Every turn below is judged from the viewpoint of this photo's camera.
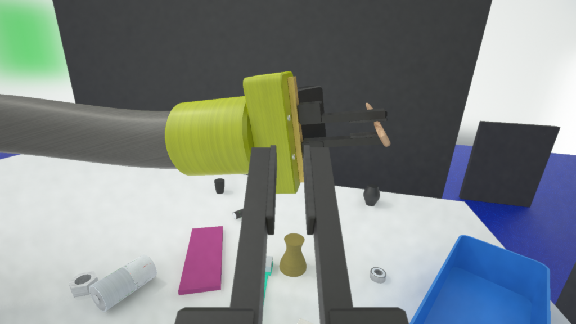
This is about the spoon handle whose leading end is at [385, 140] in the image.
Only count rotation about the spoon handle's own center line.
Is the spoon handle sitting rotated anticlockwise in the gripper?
Yes
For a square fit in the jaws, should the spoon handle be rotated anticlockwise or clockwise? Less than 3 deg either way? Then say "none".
Clockwise
